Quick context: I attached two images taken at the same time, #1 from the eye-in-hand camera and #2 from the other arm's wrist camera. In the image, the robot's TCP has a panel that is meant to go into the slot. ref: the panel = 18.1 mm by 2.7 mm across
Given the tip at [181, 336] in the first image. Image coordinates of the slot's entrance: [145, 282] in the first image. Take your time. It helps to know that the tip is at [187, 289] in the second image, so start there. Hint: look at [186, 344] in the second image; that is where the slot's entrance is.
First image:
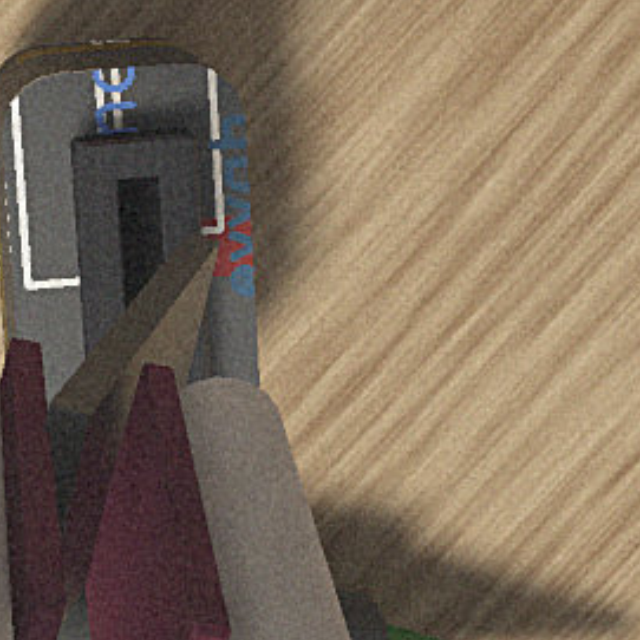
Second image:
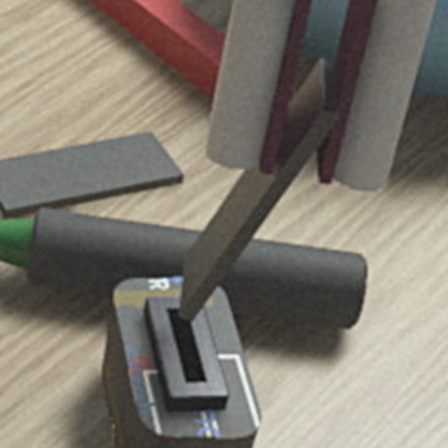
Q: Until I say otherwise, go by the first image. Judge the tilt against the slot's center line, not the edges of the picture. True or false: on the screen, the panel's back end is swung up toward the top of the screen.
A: False
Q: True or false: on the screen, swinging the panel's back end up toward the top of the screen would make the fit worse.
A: False
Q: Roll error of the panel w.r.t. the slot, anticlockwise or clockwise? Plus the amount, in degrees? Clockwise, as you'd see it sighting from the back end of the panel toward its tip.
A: clockwise, 16.2°
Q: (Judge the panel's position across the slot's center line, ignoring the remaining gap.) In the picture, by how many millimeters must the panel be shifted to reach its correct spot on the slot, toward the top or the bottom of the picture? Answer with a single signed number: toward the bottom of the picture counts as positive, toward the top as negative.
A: -1.9 mm
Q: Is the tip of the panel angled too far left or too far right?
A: Too far right
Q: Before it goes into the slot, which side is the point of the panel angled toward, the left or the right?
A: It's angled toward the right.
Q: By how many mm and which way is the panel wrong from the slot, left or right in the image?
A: 1.4 mm right
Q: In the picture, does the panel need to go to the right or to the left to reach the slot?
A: It needs to go to the left.
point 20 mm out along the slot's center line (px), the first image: [181, 339]
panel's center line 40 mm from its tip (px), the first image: [63, 506]
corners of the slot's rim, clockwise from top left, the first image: [117, 180], [159, 176], [172, 382], [131, 386]
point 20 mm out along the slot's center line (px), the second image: [204, 262]
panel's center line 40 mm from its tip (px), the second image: [309, 116]
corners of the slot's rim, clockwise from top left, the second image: [167, 308], [186, 308], [206, 381], [186, 382]
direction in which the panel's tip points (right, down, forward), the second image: [-0.41, 0.70, 0.59]
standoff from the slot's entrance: 11.7 mm
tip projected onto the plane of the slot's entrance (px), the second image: [177, 336]
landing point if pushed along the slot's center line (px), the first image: [160, 302]
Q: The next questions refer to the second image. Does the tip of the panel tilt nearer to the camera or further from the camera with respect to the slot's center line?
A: nearer
